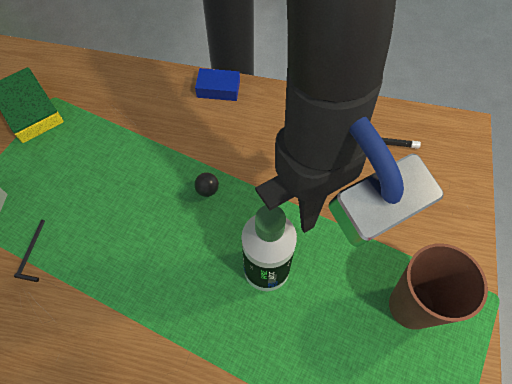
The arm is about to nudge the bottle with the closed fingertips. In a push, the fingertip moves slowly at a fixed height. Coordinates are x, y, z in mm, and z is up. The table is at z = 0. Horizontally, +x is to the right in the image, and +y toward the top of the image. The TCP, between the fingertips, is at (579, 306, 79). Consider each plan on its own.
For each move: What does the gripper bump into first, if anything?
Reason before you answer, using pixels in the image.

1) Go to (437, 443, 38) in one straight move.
Path of the gripper's tip: (307, 229) to (188, 142)
Height above the table: 79 mm to 38 mm
Nothing is in the way.
Answer: Nothing

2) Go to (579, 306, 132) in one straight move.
Path of the gripper's tip: (307, 229) to (313, 208)
Height above the table: 79 mm to 132 mm
Nothing is in the way.
Answer: Nothing

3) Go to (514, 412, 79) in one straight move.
Path of the gripper's tip: (307, 229) to (247, 144)
Height above the table: 79 mm to 79 mm
Nothing is in the way.
Answer: Nothing
